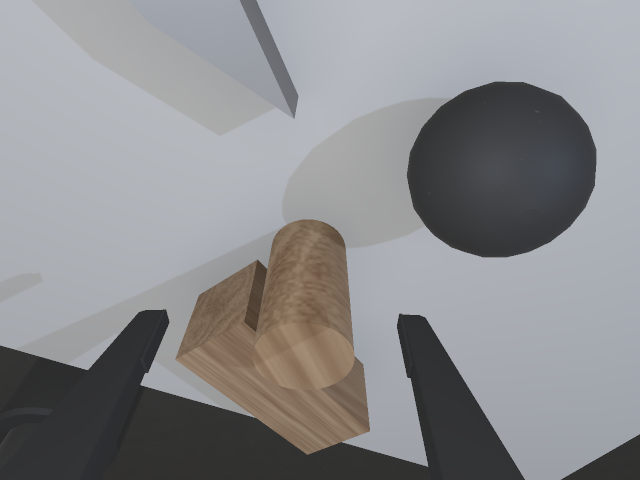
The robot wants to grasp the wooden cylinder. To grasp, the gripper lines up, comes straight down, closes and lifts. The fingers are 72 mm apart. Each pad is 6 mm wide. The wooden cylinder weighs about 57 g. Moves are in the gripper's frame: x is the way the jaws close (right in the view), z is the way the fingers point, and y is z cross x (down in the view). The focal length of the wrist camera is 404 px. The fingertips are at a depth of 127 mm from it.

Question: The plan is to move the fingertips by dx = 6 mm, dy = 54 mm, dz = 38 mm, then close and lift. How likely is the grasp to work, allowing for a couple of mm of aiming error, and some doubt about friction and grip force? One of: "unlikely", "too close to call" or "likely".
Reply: too close to call
